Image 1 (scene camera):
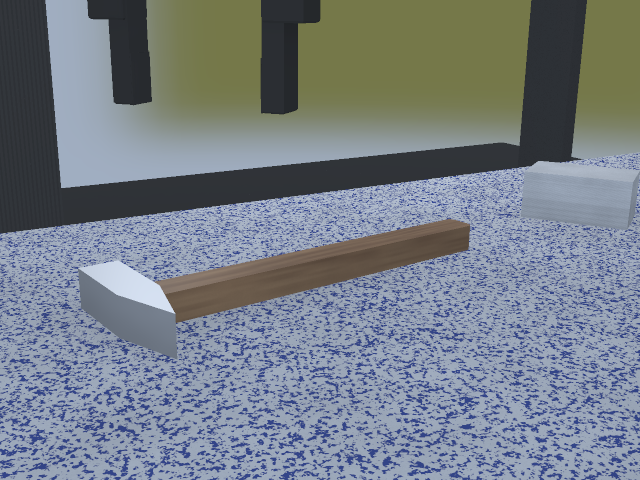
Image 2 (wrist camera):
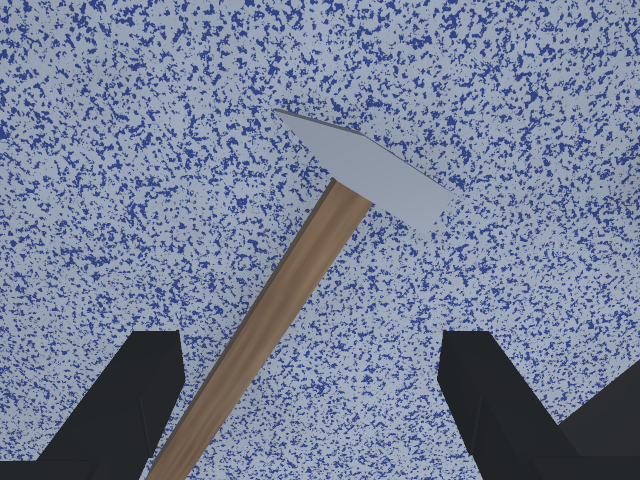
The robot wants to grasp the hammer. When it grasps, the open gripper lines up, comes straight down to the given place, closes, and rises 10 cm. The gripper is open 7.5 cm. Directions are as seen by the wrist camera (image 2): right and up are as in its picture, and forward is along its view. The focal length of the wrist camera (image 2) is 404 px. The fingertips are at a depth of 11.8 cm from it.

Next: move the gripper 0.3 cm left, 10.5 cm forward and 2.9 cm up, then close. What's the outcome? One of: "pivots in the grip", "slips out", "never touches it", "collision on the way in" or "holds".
holds

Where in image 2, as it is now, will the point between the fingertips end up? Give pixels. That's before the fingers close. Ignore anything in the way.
(310, 247)

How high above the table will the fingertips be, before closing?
0.6 cm

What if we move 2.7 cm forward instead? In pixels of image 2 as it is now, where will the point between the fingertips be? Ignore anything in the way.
(313, 332)

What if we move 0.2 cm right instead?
(320, 355)

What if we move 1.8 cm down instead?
(312, 417)

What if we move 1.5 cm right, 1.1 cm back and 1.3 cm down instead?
(366, 415)

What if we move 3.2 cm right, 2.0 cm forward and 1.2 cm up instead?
(408, 303)

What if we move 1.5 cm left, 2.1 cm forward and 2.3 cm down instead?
(269, 403)

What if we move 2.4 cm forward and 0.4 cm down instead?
(313, 348)

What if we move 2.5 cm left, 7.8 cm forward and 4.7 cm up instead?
(262, 211)
